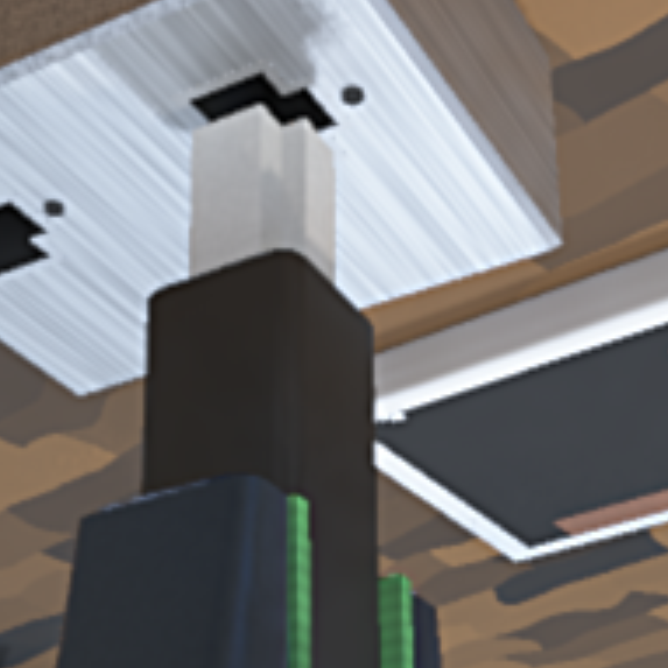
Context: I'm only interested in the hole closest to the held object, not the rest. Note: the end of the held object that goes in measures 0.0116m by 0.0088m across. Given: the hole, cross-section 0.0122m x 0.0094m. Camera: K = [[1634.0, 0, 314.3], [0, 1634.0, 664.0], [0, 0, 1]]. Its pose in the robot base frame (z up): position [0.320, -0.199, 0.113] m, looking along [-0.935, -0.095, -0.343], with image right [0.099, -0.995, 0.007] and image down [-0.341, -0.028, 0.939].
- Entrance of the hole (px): x=263, y=127
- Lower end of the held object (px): x=262, y=154
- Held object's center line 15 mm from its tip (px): x=262, y=309
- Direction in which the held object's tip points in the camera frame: [-0.01, -0.94, 0.34]
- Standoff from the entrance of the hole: 3 mm
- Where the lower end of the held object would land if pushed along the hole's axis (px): x=263, y=127
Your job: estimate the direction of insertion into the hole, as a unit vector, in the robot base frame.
[0.00, 0.00, -1.00]
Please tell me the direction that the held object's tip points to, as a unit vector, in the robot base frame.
[0.00, 0.00, -1.00]
